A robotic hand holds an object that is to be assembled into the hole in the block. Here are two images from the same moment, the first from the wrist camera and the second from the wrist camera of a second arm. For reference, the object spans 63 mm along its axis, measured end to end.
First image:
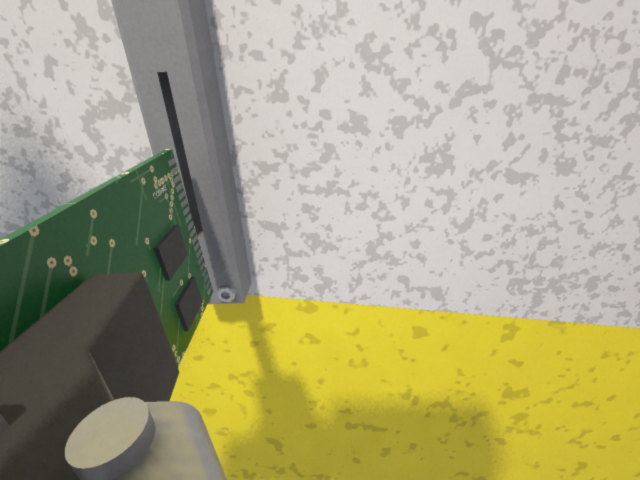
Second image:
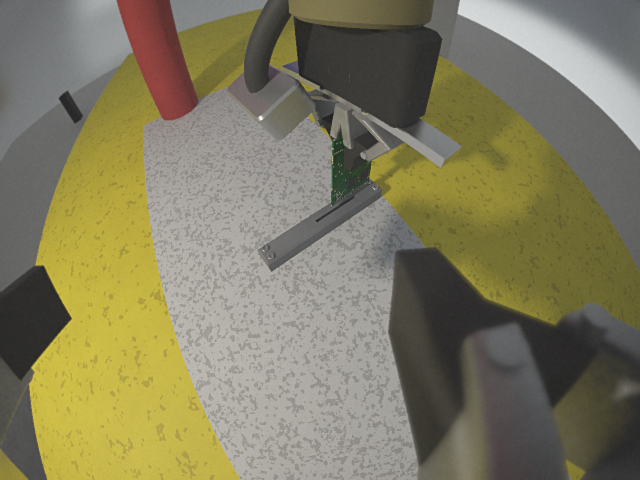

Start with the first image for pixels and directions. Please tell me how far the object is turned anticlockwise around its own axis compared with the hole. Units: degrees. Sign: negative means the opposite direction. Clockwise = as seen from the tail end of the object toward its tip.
2
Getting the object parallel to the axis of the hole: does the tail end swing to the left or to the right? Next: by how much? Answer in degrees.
1° left
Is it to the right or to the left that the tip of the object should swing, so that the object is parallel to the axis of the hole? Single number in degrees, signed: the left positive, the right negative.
-1
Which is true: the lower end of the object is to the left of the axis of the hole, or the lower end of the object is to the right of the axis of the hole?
right
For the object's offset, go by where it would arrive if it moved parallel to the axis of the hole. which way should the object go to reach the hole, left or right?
left
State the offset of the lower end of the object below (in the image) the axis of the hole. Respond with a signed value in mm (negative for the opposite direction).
15.4
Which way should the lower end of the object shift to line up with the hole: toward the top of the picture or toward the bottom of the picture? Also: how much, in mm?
15.4 mm up
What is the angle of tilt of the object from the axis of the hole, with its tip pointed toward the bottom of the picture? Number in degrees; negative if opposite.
-2
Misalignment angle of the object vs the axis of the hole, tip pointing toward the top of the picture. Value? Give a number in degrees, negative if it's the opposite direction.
2
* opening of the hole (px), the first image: (183, 163)
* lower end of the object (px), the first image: (192, 228)
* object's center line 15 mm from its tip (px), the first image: (169, 258)
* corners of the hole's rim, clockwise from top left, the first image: (157, 72), (167, 71), (204, 236), (196, 236)
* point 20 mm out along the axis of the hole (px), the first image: (143, 185)
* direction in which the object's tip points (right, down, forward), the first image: [-0.01, -0.47, 0.88]
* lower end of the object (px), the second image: (350, 193)
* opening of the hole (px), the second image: (336, 208)
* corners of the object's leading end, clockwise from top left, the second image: (331, 205), (367, 182), (368, 183), (332, 206)
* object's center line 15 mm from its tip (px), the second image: (351, 180)
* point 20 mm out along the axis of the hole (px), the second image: (336, 192)
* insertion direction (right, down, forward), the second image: [0.04, 0.50, 0.86]
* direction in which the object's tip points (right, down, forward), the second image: [0.02, 0.54, 0.84]
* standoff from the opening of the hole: 5.8 mm
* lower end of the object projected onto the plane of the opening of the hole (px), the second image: (350, 198)
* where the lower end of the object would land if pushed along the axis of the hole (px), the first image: (200, 219)
